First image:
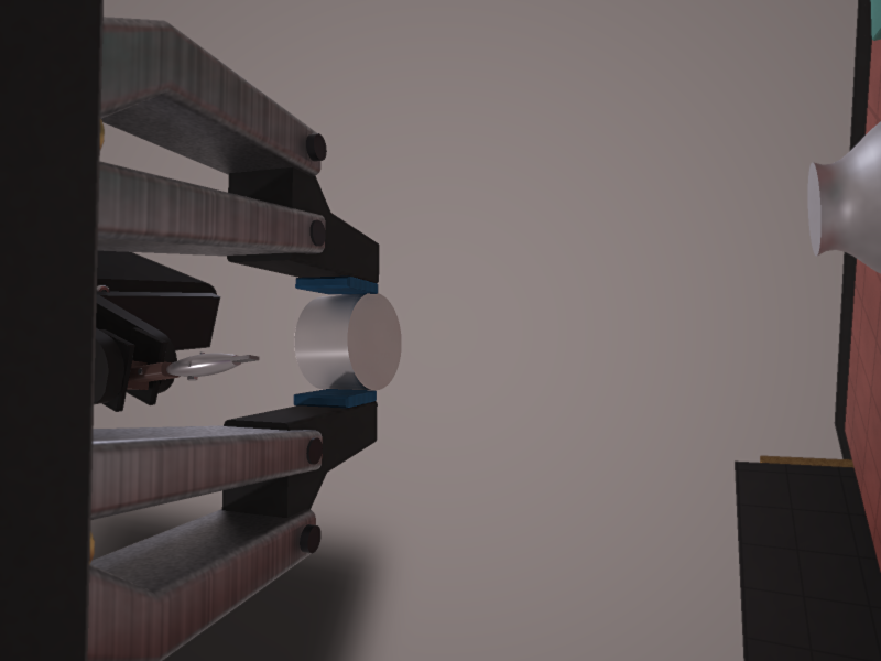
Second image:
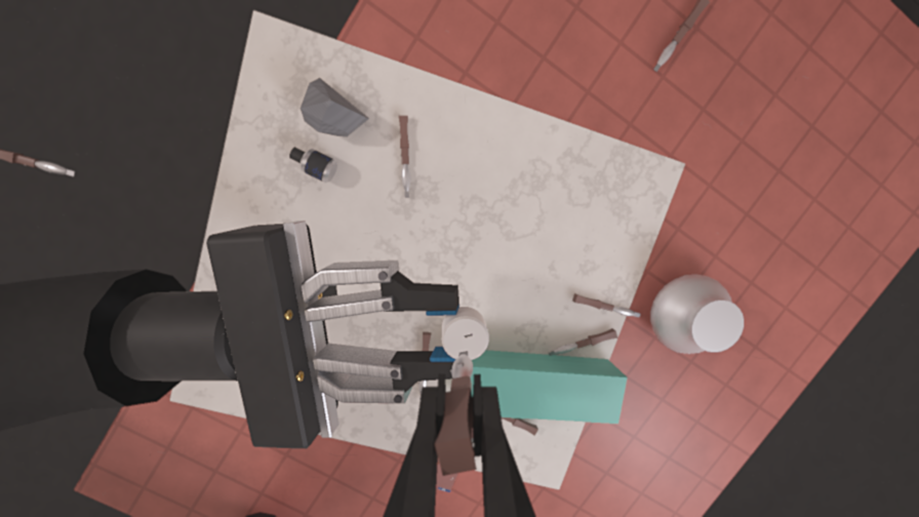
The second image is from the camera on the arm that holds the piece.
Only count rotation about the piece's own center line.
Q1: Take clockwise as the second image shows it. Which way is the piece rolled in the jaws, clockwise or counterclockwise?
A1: Counterclockwise
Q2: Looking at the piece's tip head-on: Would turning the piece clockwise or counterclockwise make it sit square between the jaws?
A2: Counterclockwise
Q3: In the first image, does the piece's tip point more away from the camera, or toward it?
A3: Toward
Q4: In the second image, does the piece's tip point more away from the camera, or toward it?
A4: Away
